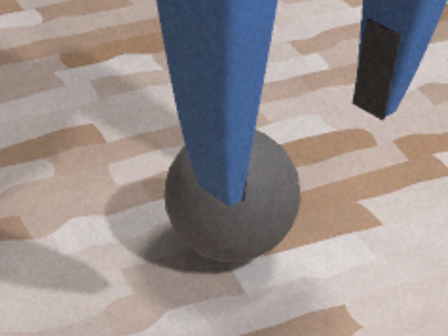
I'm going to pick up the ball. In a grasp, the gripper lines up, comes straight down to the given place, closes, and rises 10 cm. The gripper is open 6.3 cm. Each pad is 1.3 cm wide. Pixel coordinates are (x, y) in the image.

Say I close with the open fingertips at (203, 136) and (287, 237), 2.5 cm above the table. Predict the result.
It's held firmly, and lifts cleanly.
